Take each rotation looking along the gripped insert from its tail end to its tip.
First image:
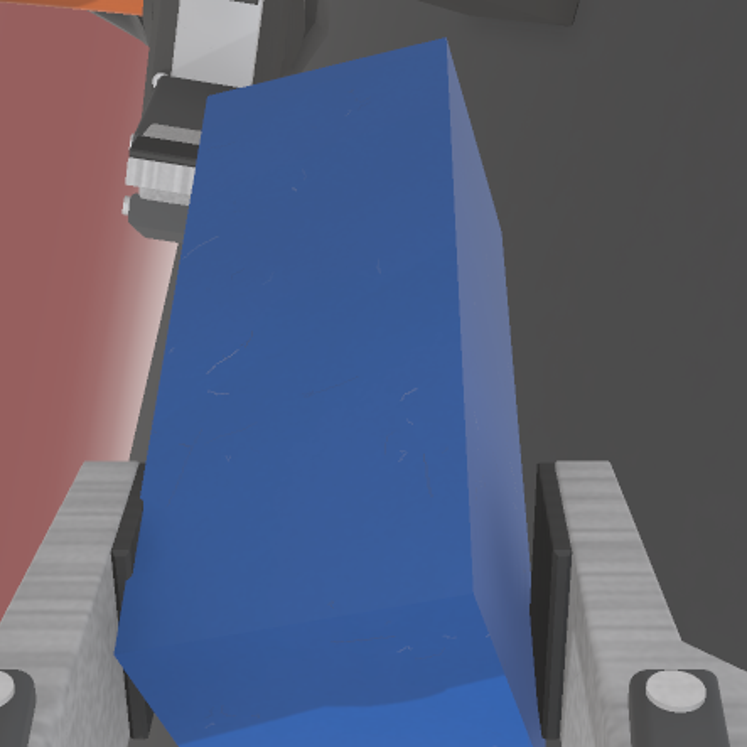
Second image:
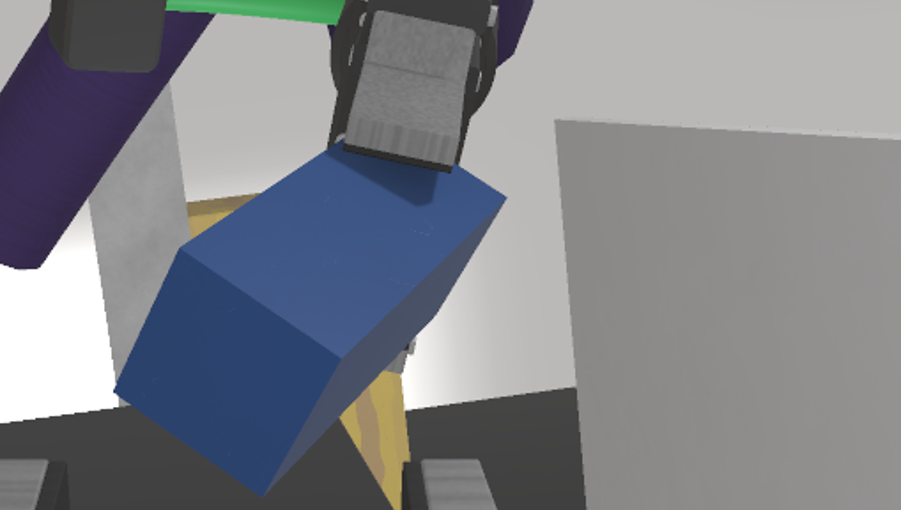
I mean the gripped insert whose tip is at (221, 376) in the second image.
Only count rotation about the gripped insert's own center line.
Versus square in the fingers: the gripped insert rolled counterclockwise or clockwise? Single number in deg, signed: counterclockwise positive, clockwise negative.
16
